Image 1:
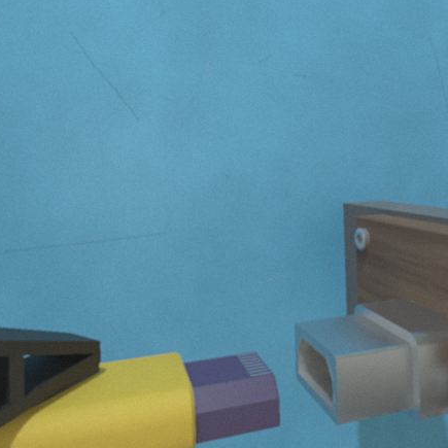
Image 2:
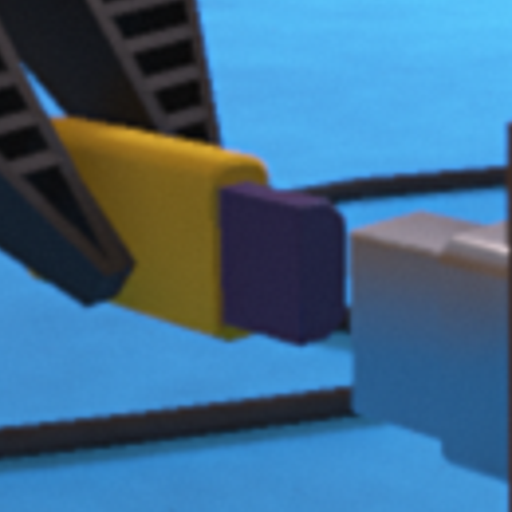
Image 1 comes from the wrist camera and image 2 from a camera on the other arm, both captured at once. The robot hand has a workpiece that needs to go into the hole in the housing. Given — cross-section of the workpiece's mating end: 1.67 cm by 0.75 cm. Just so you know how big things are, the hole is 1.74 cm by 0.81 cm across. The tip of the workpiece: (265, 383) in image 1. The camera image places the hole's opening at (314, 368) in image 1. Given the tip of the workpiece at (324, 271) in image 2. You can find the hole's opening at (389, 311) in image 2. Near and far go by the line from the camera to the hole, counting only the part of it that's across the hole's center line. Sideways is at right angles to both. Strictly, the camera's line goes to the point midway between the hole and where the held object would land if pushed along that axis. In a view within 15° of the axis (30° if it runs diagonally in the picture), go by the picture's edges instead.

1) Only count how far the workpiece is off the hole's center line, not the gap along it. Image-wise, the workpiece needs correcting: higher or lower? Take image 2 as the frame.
Lower

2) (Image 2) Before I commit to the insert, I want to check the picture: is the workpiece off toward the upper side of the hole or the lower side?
It's off toward the upper side in the picture.

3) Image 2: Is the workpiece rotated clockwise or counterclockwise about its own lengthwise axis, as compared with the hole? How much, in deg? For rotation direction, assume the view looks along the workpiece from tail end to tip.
counterclockwise, 1°

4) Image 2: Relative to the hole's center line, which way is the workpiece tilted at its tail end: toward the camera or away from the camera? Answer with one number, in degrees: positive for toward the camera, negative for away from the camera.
0

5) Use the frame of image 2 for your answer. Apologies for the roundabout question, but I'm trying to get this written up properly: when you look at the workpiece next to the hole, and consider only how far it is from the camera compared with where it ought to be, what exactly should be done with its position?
Move it farther from the camera

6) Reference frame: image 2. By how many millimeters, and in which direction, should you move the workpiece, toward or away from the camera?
1 mm away from the camera
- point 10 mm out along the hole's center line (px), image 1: (264, 377)
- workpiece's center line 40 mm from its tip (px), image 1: (18, 427)
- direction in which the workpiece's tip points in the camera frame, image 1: [0.94, -0.01, 0.33]
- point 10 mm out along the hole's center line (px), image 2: (328, 294)
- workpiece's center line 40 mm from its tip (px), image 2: (114, 216)
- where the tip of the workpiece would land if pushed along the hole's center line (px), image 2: (389, 288)
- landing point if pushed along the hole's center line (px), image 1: (319, 373)
